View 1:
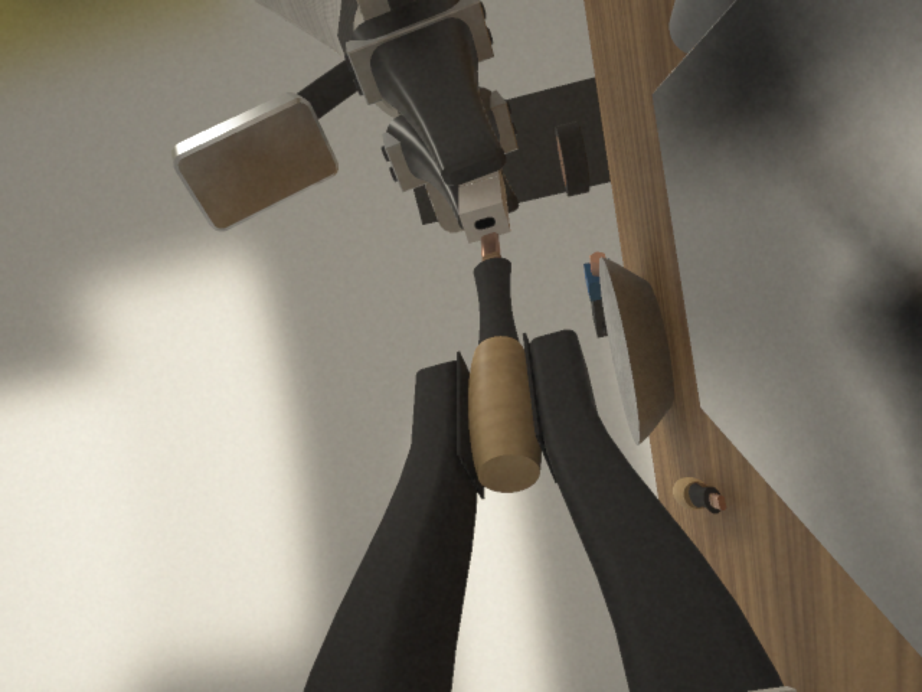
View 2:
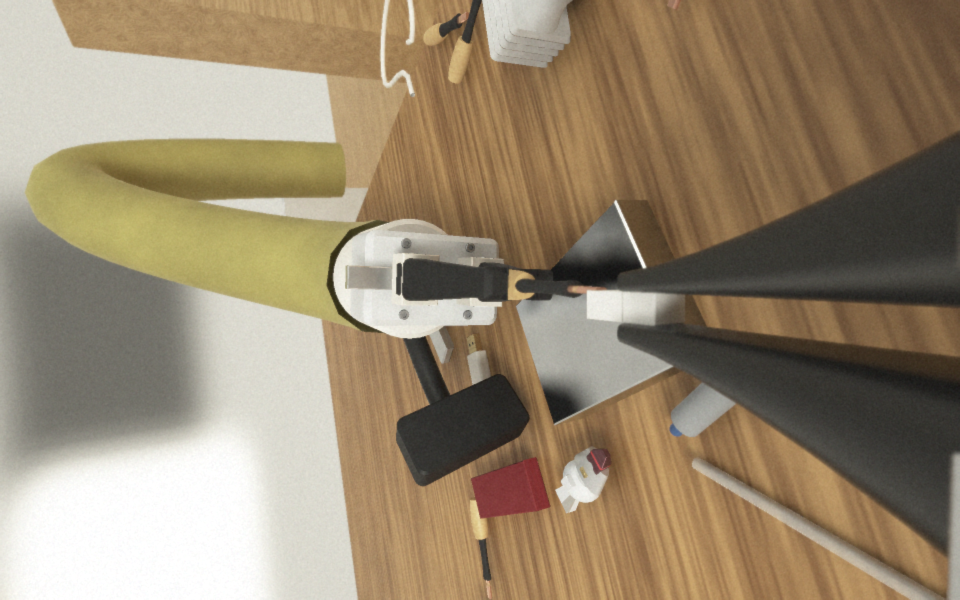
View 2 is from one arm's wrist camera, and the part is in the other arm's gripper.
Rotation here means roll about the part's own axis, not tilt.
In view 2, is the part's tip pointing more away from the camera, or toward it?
Toward
